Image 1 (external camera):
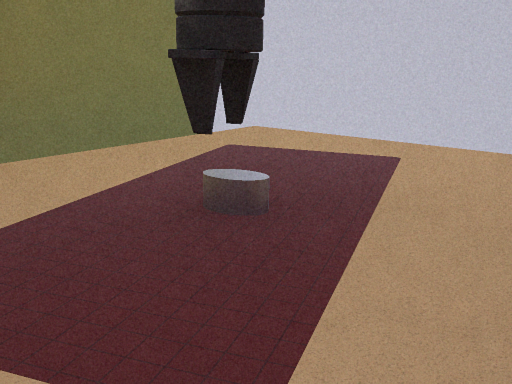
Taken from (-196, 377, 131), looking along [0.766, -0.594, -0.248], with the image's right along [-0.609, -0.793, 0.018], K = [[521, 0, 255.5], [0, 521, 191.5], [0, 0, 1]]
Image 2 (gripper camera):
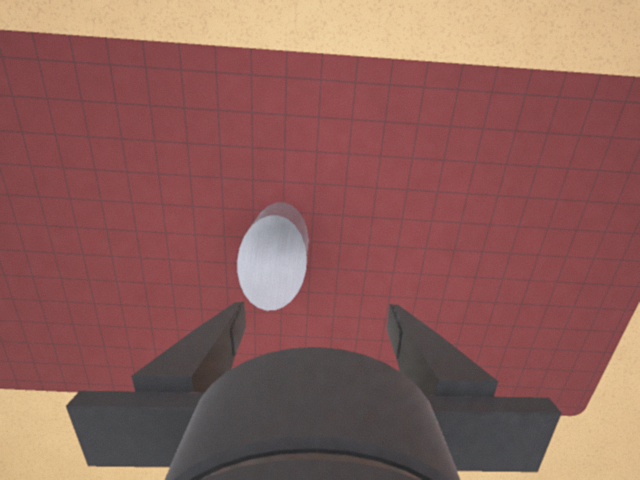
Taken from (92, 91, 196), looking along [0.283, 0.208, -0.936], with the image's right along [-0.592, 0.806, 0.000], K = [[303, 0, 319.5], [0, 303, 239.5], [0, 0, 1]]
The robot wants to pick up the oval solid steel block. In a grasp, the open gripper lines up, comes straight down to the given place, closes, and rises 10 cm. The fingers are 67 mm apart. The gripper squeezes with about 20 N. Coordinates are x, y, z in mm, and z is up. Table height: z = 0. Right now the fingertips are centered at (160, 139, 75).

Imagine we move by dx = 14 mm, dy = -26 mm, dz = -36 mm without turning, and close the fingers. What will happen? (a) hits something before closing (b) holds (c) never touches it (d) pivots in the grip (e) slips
c

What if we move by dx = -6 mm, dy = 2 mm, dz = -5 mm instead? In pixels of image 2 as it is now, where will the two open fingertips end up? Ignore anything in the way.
(257, 302) and (395, 304)

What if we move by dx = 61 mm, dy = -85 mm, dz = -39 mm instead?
(82, 274) and (196, 276)

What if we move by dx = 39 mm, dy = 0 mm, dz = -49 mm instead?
(231, 311) and (333, 313)

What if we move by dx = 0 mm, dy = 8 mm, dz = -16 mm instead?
(265, 304) and (393, 306)

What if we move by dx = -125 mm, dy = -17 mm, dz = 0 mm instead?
(392, 39) and (587, 43)

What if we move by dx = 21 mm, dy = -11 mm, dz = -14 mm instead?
(212, 315) and (340, 317)
